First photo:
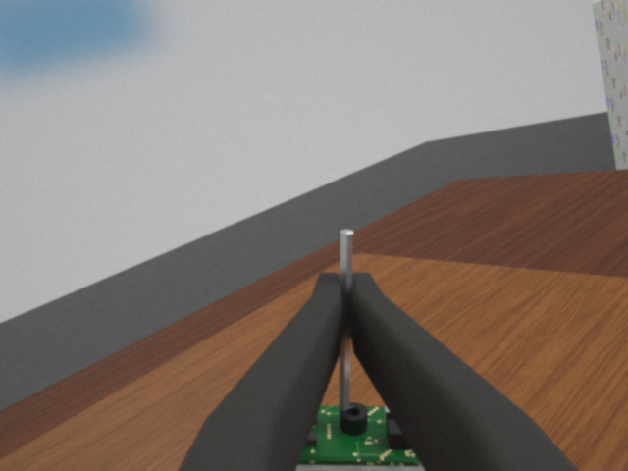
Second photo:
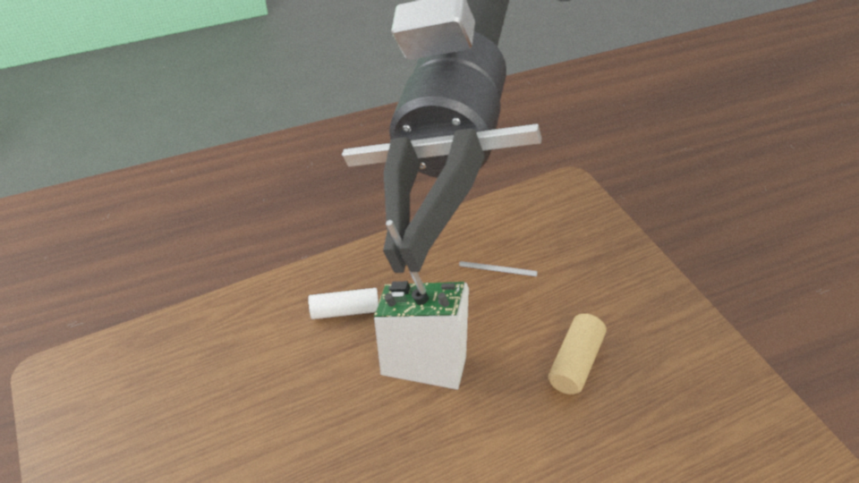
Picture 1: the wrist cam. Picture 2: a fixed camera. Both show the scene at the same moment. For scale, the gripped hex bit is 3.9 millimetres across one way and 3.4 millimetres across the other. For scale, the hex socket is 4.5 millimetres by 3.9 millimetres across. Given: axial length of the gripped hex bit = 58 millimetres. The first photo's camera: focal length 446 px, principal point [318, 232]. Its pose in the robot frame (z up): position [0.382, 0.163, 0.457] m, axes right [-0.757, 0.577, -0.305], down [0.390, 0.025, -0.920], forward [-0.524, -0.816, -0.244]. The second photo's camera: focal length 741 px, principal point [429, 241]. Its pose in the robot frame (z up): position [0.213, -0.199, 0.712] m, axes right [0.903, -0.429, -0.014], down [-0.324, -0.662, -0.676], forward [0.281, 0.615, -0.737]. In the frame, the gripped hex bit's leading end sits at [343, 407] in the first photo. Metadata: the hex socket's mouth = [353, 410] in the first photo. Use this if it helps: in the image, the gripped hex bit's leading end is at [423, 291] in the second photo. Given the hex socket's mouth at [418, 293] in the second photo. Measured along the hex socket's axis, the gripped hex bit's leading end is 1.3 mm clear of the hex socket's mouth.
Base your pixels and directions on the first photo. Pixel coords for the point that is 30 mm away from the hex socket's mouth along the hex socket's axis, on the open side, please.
[355, 325]
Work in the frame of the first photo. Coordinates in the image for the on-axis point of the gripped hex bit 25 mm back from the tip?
[345, 336]
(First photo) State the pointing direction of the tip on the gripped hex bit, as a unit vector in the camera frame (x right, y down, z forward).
[0.00, 0.97, 0.26]
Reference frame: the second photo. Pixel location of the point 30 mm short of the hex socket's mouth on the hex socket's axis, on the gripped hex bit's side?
[402, 259]
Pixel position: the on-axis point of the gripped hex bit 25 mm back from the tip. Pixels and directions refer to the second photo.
[409, 263]
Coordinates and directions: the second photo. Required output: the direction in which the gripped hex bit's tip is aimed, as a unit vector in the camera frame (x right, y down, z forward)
[0.31, 0.69, 0.65]
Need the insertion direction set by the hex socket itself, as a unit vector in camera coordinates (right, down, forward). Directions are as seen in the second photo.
[0.31, 0.69, 0.65]
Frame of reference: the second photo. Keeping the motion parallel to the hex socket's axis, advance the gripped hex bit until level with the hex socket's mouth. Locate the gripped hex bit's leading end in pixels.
[423, 293]
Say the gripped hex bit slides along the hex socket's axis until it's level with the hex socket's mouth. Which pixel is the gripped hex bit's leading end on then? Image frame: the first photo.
[343, 410]
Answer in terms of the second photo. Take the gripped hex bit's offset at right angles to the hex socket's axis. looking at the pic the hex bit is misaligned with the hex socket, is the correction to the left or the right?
to the left
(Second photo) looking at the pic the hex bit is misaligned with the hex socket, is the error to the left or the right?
to the right
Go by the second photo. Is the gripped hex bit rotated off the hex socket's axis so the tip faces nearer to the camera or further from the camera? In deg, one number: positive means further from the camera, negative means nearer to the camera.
0
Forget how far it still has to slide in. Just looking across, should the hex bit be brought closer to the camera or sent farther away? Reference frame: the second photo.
farther away
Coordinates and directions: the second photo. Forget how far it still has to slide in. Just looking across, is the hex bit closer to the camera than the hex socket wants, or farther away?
closer
